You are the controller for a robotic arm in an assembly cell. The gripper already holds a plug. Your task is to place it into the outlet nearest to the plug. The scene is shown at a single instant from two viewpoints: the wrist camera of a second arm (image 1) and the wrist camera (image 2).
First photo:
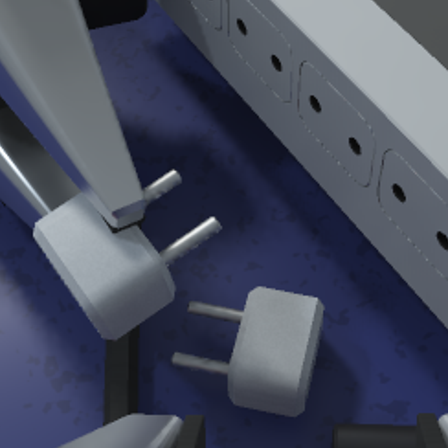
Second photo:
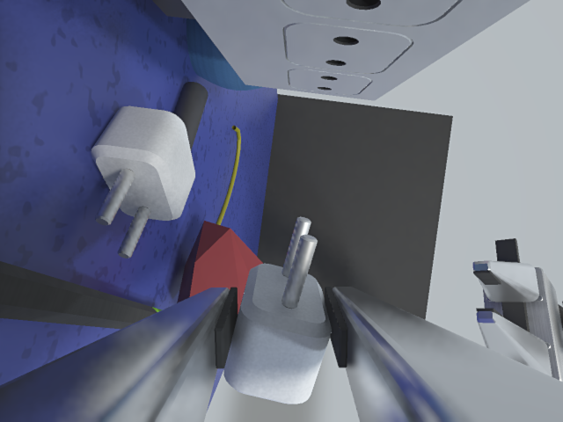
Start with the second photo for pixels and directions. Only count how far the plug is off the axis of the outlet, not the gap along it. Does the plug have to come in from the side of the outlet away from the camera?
No
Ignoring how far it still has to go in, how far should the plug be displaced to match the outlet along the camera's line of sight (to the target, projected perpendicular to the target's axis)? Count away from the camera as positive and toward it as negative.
+1.6 mm
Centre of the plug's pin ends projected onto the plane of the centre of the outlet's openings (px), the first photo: (331, 126)
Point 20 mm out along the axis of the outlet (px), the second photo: (328, 133)
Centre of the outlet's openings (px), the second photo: (340, 53)
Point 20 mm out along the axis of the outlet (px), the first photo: (277, 155)
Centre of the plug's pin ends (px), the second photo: (306, 226)
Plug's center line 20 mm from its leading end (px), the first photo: (137, 239)
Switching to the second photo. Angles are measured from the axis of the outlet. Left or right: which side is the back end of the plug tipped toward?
Left
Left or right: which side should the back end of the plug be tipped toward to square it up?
Right
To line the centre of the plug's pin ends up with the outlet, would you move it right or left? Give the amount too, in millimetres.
2.1 mm right
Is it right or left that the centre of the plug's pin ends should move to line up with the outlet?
Right
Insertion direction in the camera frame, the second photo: [0.13, -0.98, -0.18]
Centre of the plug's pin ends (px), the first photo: (197, 198)
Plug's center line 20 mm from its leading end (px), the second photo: (287, 292)
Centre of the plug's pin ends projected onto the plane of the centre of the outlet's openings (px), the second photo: (332, 50)
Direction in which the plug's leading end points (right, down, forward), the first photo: [0.79, -0.55, 0.27]
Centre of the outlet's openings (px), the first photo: (334, 124)
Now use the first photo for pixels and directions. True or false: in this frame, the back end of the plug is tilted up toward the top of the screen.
False
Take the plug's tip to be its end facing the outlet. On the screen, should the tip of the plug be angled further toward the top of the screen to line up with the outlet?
No
